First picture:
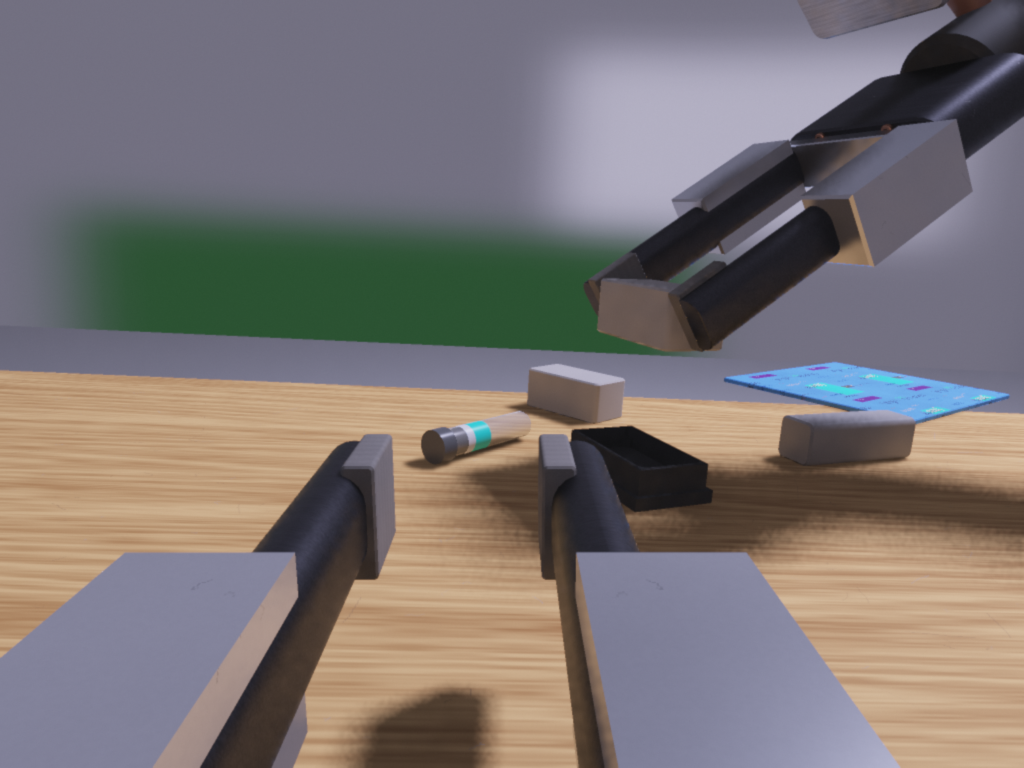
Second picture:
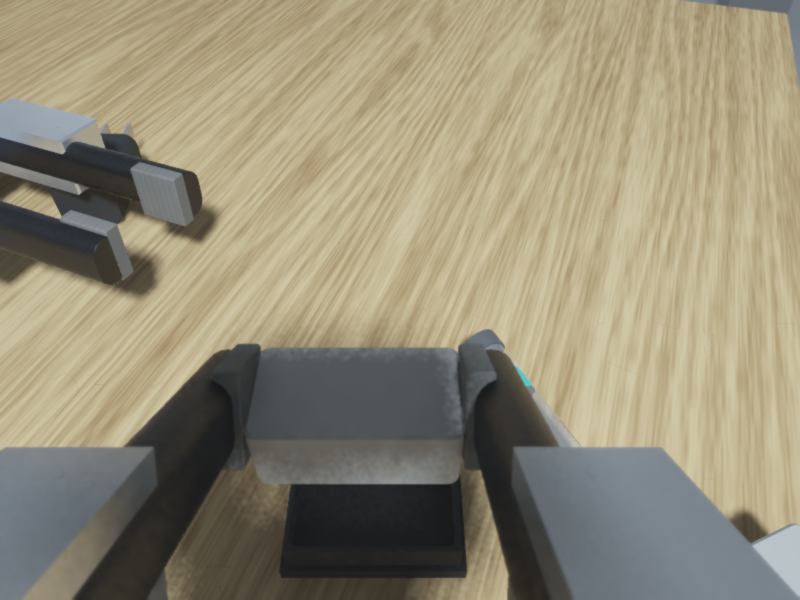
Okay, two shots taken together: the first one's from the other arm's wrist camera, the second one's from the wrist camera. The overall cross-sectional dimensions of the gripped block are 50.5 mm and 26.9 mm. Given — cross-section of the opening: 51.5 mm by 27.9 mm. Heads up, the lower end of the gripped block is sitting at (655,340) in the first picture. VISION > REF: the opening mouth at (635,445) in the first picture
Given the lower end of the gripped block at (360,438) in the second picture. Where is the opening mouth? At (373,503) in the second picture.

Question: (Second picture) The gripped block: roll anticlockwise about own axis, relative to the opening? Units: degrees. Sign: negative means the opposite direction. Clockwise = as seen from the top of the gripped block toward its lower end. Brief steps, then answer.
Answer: Across its lower end, its midline runs from (268,438) to (453,438)
Matched to the opening, that would run from (268,438) to (453,438)
So it's rolled about 0°
Final answer: 0
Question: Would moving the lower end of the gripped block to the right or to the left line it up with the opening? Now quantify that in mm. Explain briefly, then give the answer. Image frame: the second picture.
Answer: Lower end at (360,438), opening at (373,503)
Gap along the axis ≈ 43.6 mm
Pushed straight in, it lands at (366,512)
Its miss has a component of 7.7 px to the left
Scale that way ≈ 3.18 px/mm
Offset = 7.7 / 3.18 = 2.4 mm
Final answer: Right, 2.4 mm
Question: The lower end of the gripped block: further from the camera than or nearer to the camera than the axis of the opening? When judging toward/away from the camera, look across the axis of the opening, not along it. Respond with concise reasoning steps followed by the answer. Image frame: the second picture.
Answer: The second picture: lower end at (360,438), opening at (373,503)
The first picture: lower end at (655,340), opening at (635,445)
Let g be the gap along the axis, d the offset away from the second picture's camera, and s the offset to the right in the second picture
s ≈ -2.4 mm
In the second picture it looks 16.5 mm out along the axis: 0.44 g + 0.9 d + 0.01 s = 16.5
In the first picture it looks 41.8 mm out along the axis: 0.96 g - 0.18 d + 0.21 s = 41.8
Solving: g = 43.5 mm, d = -2.9 mm
Final answer: Nearer
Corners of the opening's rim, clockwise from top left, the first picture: (575,429), (630,426), (703,462), (641,468)
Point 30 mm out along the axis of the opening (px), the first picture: (642,373)
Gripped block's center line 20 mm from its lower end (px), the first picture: (660,289)
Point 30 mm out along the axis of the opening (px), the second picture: (370,453)
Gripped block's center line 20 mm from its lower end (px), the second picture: (356,393)
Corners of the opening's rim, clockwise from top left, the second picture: (297,463), (452,463), (457,546), (287,546)
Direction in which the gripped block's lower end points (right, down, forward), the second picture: [0.00, 0.70, 0.72]
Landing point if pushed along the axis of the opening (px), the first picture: (645,446)
